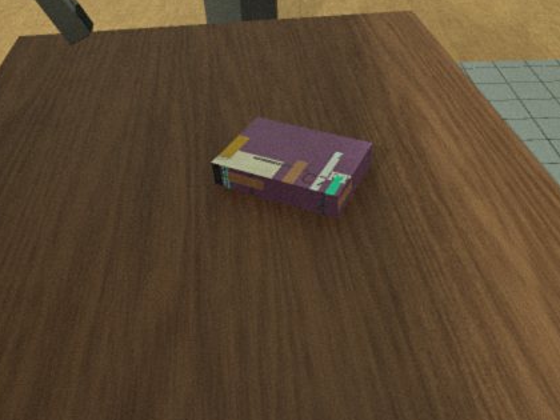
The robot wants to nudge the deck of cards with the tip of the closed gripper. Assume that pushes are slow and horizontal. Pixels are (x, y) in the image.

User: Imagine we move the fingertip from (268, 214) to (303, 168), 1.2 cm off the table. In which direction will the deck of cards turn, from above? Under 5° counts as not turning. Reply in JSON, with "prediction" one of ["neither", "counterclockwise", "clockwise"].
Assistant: {"prediction": "counterclockwise"}
